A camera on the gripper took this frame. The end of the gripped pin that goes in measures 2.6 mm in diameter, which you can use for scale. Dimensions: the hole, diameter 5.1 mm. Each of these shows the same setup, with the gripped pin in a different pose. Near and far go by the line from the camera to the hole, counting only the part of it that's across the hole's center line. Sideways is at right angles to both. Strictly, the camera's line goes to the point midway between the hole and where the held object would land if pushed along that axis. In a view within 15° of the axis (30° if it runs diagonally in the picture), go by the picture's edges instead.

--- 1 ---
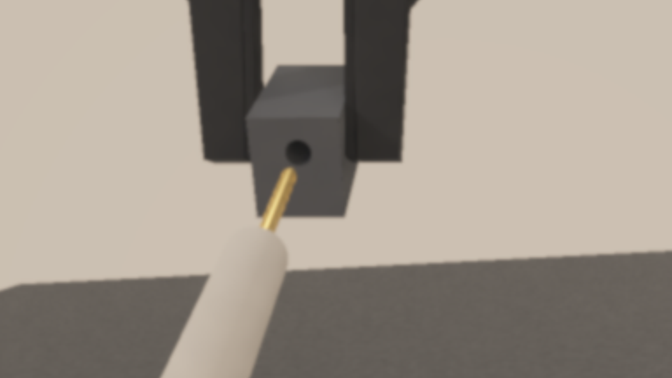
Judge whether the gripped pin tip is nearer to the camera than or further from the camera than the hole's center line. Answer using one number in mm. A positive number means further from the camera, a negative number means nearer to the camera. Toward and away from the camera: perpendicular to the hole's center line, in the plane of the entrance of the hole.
0.0

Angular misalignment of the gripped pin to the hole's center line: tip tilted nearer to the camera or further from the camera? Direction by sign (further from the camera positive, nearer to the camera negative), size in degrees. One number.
0.0

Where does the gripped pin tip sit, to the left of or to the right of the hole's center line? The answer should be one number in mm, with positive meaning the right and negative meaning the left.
0.0
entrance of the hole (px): (298, 153)
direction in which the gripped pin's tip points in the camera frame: [0.01, -0.51, 0.86]
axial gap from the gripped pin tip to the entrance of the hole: 8.8 mm

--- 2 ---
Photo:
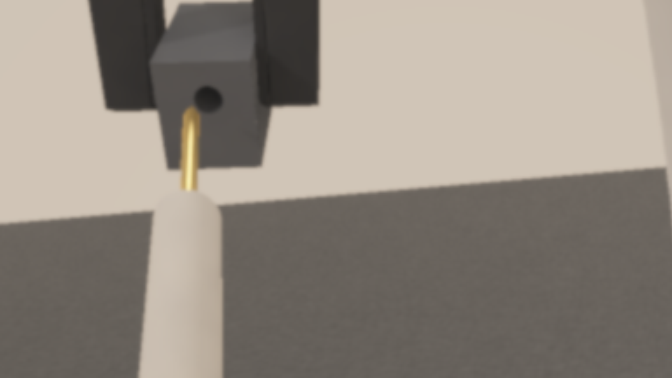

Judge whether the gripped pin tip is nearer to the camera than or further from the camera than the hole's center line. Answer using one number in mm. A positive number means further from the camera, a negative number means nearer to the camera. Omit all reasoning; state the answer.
1.1

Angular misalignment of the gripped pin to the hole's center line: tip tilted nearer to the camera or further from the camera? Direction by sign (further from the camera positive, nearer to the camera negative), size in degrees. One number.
-1.6

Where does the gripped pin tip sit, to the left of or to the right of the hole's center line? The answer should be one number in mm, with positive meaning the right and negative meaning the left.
-2.2
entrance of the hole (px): (208, 100)
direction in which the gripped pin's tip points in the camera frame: [-0.17, -0.62, 0.77]
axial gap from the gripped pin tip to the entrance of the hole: 3.3 mm

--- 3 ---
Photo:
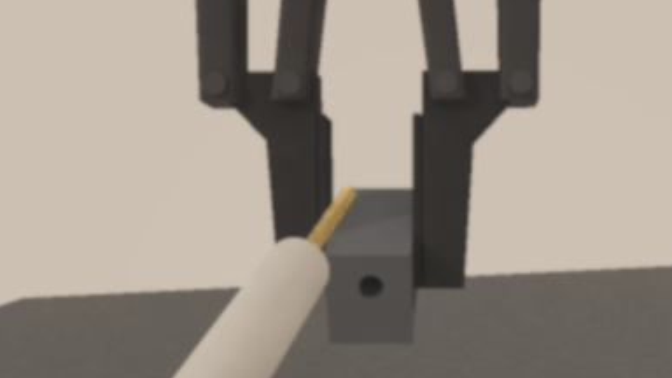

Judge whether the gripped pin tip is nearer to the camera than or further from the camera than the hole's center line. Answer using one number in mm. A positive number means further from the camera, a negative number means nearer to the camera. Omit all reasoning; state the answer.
-22.8

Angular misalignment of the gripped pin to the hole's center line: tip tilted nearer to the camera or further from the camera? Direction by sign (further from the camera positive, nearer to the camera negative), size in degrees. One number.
0.0

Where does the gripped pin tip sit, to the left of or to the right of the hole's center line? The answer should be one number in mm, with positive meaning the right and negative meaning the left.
-7.4
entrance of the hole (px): (371, 287)
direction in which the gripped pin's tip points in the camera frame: [0.13, -0.47, 0.87]
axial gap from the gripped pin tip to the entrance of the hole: 7.8 mm

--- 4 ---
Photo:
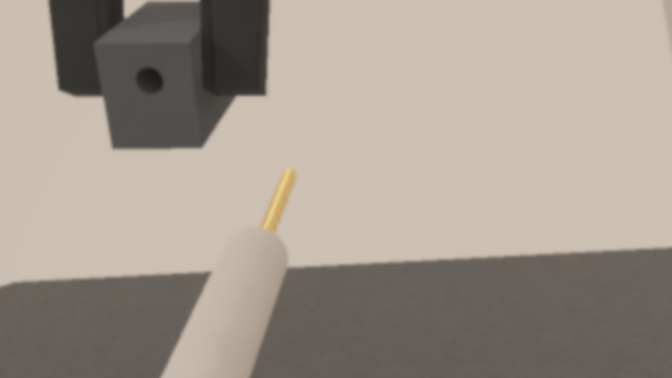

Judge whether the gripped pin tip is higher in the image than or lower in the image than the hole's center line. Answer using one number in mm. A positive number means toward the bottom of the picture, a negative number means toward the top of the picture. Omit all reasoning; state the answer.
13.0

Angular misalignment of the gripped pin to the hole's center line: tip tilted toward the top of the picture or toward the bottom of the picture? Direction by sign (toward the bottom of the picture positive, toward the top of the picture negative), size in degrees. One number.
0.0

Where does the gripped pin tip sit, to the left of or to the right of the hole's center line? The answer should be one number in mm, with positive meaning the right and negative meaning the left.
27.1
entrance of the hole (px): (149, 80)
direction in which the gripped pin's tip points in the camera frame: [0.01, -0.51, 0.86]
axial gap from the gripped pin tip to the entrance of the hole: 11.1 mm

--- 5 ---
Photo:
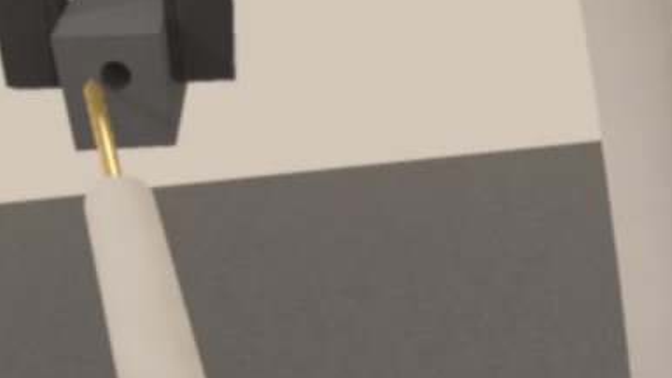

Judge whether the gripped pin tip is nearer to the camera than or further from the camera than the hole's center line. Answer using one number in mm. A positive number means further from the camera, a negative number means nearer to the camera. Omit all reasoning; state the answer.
2.3

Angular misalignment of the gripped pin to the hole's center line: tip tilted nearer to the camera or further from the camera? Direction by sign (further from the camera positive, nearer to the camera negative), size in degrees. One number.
-0.7

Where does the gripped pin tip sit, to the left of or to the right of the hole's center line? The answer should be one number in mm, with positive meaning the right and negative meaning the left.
-3.6
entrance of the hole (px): (115, 75)
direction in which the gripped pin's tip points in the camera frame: [-0.34, -0.65, 0.68]
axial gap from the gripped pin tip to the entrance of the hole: 0.2 mm
